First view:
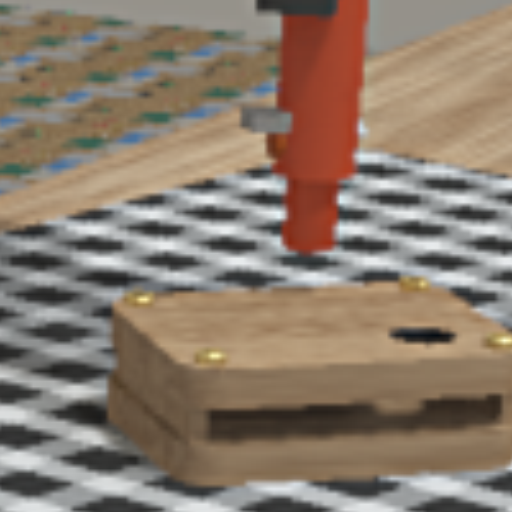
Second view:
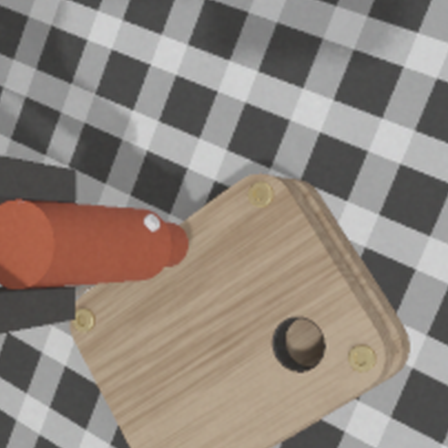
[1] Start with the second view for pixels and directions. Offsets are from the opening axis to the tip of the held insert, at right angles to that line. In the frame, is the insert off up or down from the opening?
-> up
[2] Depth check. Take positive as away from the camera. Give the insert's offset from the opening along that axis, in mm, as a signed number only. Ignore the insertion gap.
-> +23
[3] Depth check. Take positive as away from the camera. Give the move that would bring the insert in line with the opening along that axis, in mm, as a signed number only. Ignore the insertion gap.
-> -23
